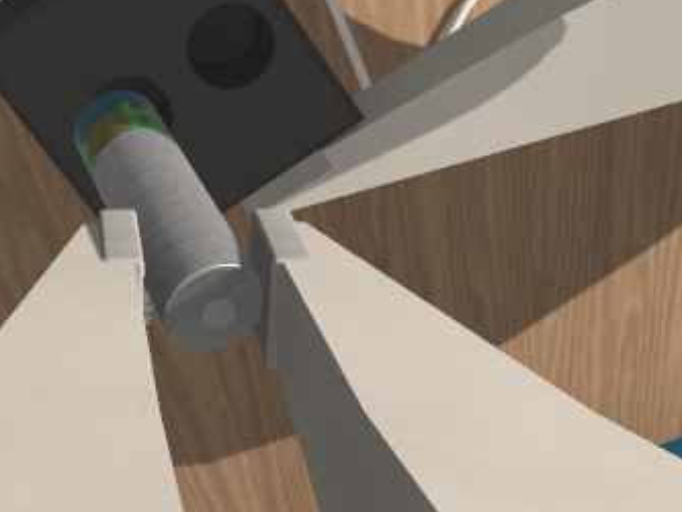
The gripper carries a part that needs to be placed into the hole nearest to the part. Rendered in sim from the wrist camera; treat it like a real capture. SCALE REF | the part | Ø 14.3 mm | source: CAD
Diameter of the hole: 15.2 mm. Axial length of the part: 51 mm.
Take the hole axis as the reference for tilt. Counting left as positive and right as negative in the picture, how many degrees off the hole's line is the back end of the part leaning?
-11°

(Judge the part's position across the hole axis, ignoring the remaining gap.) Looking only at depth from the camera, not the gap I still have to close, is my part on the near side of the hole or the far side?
It's on the near side.

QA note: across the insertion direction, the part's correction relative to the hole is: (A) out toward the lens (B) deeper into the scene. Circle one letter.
B

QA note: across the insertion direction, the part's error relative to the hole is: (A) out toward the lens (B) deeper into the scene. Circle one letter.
A

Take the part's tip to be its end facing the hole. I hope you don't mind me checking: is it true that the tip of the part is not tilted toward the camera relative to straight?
No

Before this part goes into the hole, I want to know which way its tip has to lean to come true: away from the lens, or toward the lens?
Away from the lens

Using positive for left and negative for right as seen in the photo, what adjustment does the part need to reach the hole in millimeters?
-3 mm

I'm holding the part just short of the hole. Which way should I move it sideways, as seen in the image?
Right.

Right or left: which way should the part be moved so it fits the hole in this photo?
right
